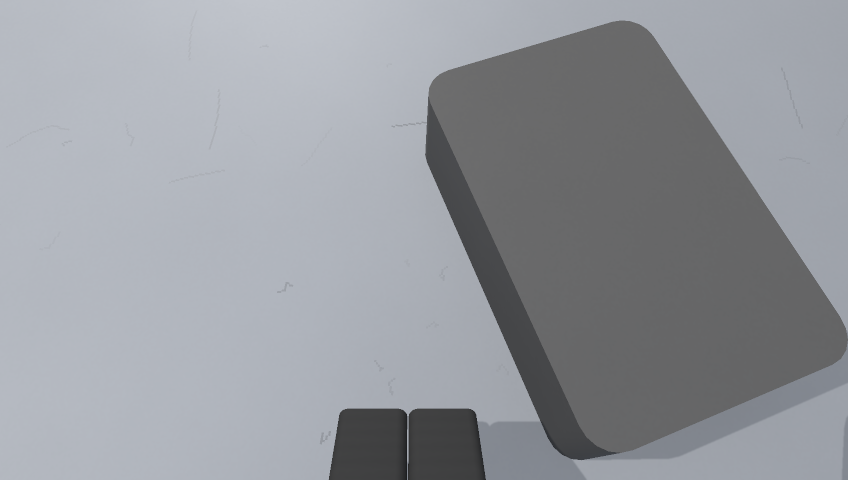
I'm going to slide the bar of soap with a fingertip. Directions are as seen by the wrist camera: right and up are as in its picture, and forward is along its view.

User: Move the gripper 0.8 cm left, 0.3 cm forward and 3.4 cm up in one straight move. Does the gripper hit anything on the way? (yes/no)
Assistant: no

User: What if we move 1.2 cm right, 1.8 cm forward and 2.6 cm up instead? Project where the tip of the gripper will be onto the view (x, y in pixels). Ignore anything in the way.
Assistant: (472, 279)

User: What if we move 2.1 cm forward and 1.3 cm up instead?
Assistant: (410, 344)
